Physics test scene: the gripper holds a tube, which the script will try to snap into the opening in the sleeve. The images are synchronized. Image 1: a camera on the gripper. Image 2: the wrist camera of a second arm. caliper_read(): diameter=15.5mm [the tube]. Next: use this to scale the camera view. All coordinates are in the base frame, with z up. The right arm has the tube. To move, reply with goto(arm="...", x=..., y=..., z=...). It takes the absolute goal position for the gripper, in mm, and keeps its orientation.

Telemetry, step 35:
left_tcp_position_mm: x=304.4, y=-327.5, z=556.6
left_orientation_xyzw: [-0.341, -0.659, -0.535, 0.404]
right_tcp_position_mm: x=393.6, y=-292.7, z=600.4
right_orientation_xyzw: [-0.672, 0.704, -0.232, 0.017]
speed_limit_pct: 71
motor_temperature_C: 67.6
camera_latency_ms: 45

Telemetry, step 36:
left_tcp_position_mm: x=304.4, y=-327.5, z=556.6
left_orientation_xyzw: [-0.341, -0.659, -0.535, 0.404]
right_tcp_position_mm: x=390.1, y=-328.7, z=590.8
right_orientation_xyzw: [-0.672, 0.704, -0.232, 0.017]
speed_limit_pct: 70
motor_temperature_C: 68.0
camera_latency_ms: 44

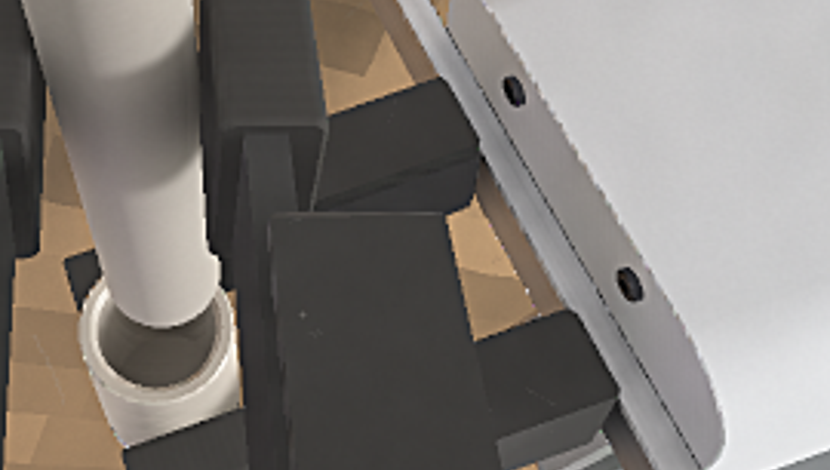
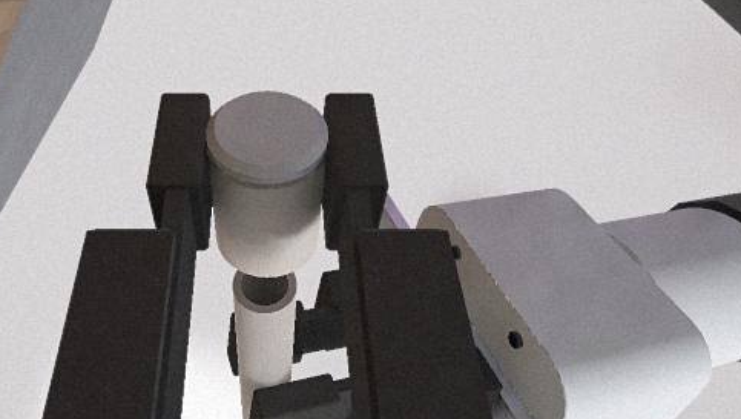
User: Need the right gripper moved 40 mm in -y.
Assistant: goto(arm="right", x=390.1, y=-368.7, z=590.8)
